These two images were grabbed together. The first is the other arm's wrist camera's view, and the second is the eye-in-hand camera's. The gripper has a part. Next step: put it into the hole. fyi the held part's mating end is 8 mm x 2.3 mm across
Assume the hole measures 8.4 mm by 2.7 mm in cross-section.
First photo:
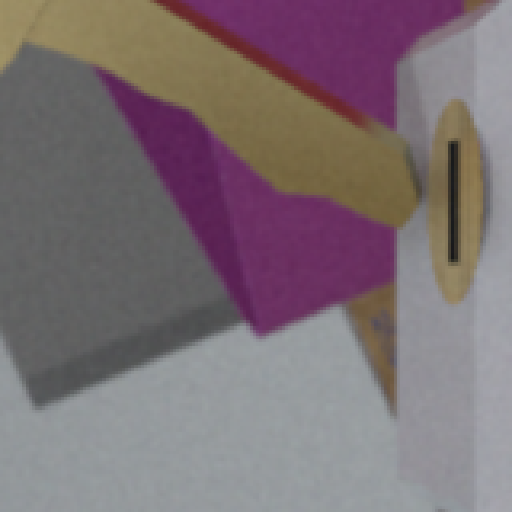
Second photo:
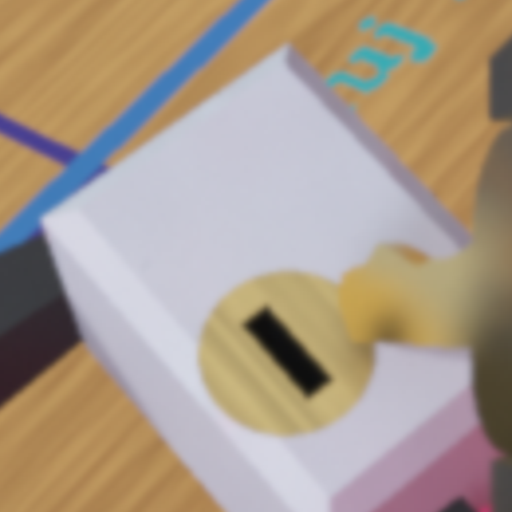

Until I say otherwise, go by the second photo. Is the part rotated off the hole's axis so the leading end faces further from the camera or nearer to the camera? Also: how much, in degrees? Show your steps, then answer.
Leading end at (353, 289)
30 mm back along its center line: (508, 289)
If it were straight, that would be at (350, 110)
The difference has a component of 161.1 px nearer to the camera
At about 13.81 px/mm, that's 161.1 / 13.81 = 11.7 mm
Its back end leans asin(11.7 / 30) = 23° that way, so its leading end points further from the camera
=> 23 deg further
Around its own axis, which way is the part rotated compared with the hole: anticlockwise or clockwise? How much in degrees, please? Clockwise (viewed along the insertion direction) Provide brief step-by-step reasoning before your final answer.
Across its leading end, its midline runs from (353, 305) to (353, 274)
Matched to the hole, that would run from (361, 302) to (345, 277)
So it's rolled about 37° clockwise
=> 37 deg clockwise
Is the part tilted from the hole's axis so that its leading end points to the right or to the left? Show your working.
Leading end at (353, 289)
30 mm back along its center line: (508, 289)
If it were straight, that would be at (350, 110)
The difference has a component of 146.4 px to the right
At about 15.28 px/mm, that's 146.4 / 15.28 = 9.6 mm
Its back end leans asin(9.6 / 30) = 19° that way, so its leading end points to the left
=> left
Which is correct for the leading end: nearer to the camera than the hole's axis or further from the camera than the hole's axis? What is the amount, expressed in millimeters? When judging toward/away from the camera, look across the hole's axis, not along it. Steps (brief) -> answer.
The second photo: leading end at (353, 289), hole at (287, 352)
The first photo: leading end at (412, 210), hole at (453, 201)
Let g be the gap along the axis, d the offset away from the second photo's camera, and s the offset to the right in the second photo
s ≈ 5.5 mm
In the second photo it looks 4.3 mm out along the axis: 0.36 g + 0.93 d - 0.05 s = 4.3
In the first photo it looks 2.9 mm out along the axis: 0.96 g + 0.15 d + 0.22 s = 2.9
Solving: g = 1.1 mm, d = 4.5 mm
=> 4.5 mm further
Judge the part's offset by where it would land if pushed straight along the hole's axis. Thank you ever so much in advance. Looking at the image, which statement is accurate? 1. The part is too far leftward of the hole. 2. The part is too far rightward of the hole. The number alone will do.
2
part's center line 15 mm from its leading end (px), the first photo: (224, 97)
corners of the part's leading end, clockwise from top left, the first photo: (423, 190), (419, 206), (401, 230), (405, 214)
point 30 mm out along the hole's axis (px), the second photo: (270, 183)
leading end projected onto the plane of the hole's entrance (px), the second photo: (353, 295)
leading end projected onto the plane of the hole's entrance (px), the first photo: (427, 210)
